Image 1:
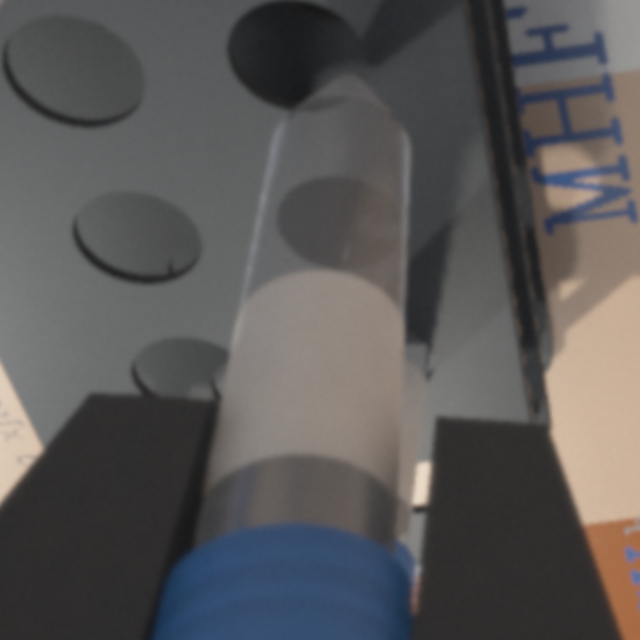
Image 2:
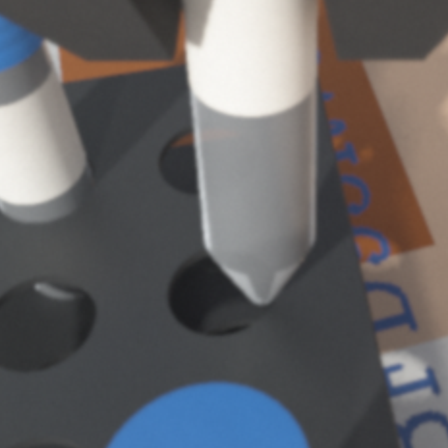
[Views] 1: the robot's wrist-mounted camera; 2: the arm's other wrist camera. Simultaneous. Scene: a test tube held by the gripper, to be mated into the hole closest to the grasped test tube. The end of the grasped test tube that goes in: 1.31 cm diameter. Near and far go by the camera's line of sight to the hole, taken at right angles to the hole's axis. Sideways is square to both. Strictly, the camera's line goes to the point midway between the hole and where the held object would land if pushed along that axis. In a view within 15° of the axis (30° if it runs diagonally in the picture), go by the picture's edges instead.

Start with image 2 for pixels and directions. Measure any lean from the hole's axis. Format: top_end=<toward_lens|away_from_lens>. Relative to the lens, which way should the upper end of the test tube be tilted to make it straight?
top_end=toward_lens
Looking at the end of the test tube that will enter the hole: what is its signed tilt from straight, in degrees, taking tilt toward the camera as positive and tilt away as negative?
2°
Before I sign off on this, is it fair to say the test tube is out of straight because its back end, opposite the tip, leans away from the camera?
Yes
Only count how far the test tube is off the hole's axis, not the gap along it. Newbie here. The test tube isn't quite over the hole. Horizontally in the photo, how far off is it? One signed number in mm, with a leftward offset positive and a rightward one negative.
-5 mm
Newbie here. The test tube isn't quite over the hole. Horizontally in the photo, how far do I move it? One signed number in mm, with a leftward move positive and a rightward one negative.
+5 mm
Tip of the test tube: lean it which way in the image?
Right
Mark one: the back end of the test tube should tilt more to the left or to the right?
left
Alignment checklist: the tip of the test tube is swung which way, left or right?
left
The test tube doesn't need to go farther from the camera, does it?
Yes, it does.
